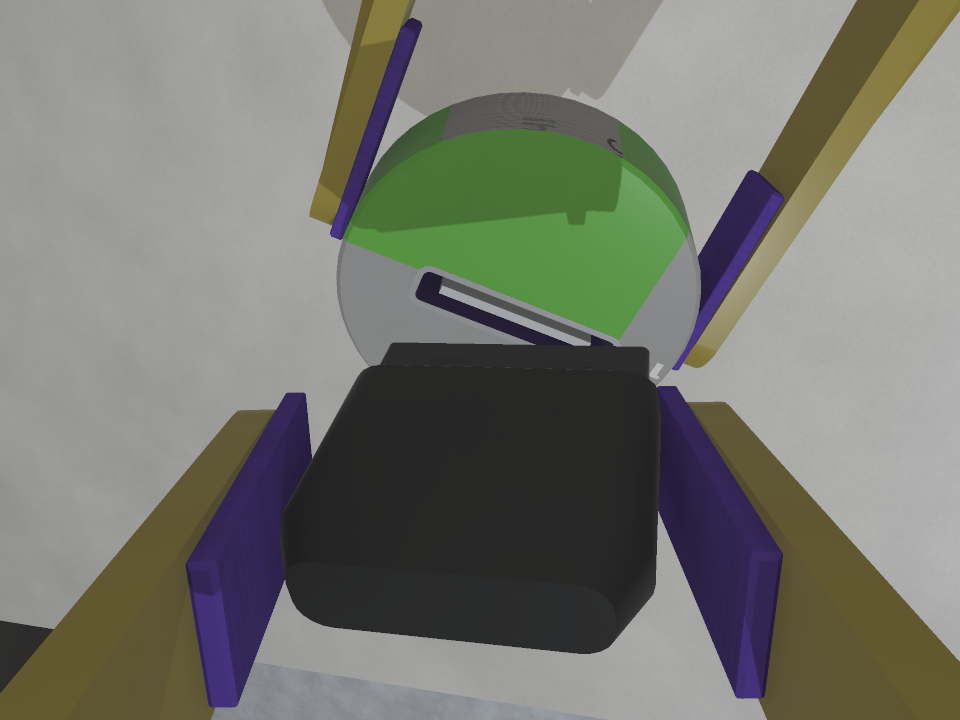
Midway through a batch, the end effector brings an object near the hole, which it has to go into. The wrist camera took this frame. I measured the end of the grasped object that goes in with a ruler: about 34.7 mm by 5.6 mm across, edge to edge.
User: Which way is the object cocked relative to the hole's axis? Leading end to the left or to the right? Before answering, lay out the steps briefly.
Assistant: Leading end at (516, 361)
30 mm back along its center line: (468, 526)
If it were straight, that would be at (503, 539)
The difference has a component of 35.9 px to the left
At about 9.7 px/mm, that's 35.9 / 9.7 = 3.7 mm
Its tail end leans asin(3.7 / 30) = 7° that way, so its leading end points to the right
Answer: right
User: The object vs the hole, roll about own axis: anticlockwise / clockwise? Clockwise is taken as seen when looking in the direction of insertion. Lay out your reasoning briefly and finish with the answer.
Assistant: Across its leading end, its midline runs from (392, 358) to (649, 364)
Matched to the hole, that would run from (397, 305) to (632, 415)
So it's rolled about 29° anticlockwise
Answer: anticlockwise
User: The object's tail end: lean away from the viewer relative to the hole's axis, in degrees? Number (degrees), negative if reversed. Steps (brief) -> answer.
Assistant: Leading end at (516, 361)
30 mm back along its center line: (468, 526)
If it were straight, that would be at (503, 539)
The difference has a component of 7.4 px toward the viewer
At about 6.34 px/mm, that's 7.4 / 6.34 = 1.2 mm
Its tail end leans asin(1.2 / 30) = 2° that way, so its leading end points away from the viewer
Answer: -2
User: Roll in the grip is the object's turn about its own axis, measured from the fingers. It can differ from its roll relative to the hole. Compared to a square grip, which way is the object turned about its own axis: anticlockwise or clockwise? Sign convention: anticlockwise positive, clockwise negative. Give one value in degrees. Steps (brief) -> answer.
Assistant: Across its leading end, its midline runs from (392, 358) to (649, 364)
Square in the fingers, that would run from (390, 347) to (648, 375)
So it's rolled about 6° anticlockwise
Answer: +6
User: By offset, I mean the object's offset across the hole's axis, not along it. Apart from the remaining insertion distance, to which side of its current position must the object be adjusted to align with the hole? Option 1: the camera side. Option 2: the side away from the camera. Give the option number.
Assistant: 2
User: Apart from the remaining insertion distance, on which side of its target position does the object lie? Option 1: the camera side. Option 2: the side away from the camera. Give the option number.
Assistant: 1
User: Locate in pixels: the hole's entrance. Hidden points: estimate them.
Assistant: (515, 321)
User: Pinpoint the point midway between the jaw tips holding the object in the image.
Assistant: (481, 442)
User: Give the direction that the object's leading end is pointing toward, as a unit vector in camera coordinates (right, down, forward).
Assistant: [0.20, -0.57, 0.80]
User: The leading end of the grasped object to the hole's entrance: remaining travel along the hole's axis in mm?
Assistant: 27.7 mm
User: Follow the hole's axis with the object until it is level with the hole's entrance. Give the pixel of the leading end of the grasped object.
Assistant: (523, 254)
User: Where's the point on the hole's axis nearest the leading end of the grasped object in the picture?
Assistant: (507, 432)
